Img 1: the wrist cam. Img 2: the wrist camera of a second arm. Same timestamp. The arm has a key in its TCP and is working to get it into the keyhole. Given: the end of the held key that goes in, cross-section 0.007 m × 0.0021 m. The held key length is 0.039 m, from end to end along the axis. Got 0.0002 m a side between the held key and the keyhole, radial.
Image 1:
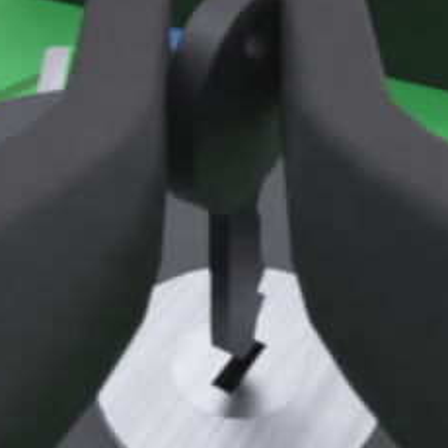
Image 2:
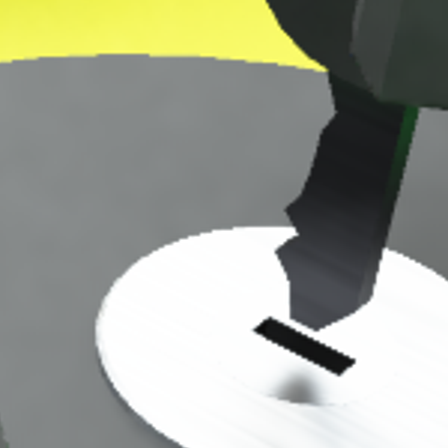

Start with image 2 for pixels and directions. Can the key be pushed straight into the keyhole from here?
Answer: Yes. It's lined up and straight, so slide it straight in.
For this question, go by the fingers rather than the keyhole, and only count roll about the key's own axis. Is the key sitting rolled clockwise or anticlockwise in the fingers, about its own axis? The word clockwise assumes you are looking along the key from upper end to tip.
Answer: Clockwise
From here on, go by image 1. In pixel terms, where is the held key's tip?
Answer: (238, 347)
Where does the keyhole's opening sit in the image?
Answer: (239, 364)
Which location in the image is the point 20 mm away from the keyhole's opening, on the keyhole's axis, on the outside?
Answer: (240, 208)
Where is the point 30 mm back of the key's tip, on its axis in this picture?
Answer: (241, 87)
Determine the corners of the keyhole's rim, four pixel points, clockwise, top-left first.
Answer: (247, 335), (268, 345), (230, 395), (209, 385)
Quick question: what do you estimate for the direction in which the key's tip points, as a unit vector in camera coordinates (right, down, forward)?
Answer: [-0.01, 0.83, 0.56]
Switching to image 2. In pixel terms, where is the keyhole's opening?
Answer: (303, 346)
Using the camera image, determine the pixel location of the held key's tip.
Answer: (311, 319)
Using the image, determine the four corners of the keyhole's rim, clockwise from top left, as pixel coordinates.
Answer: (249, 331), (269, 316), (358, 361), (339, 377)
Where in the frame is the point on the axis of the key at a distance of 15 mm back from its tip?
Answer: (353, 141)
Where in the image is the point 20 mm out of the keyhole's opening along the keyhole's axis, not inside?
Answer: (359, 109)
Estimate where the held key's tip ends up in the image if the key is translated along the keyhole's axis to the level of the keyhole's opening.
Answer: (304, 347)
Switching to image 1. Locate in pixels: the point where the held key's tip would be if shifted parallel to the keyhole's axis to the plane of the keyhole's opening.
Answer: (238, 365)
